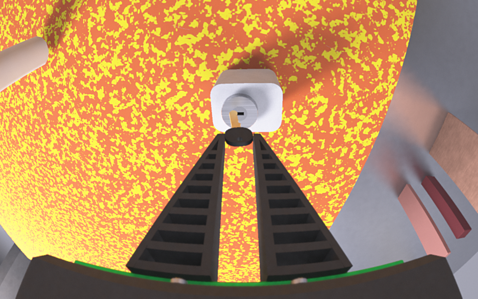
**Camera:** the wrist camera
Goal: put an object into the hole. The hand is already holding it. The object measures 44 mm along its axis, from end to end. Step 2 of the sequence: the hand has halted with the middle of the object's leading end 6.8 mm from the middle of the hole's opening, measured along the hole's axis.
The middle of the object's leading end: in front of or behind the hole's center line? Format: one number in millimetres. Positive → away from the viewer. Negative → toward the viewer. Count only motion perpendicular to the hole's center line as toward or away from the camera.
-3.9

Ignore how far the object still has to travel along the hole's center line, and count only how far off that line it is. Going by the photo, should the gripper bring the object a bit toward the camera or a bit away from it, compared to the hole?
A bit away from the camera, 3.9 mm.

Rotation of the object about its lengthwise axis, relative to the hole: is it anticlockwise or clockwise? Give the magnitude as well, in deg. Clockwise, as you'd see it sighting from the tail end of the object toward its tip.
Can't tell exactly from this view: probably between 6 degrees clockwise and 25 degrees anticlockwise. I'd look again from closer, or from another side.

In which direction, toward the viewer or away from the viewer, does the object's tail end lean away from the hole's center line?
Away

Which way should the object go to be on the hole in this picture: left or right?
right

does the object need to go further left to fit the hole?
no

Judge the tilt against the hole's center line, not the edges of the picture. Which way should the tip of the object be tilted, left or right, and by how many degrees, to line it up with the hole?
Right, 11 degrees

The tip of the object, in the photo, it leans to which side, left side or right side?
left

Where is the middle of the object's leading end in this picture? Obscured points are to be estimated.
[233, 111]

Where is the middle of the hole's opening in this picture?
[239, 113]

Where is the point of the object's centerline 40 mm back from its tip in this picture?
[239, 140]

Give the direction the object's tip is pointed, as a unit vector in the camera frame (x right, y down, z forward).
[-0.12, -0.59, 0.80]

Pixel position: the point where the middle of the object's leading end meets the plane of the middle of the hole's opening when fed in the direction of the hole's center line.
[233, 108]
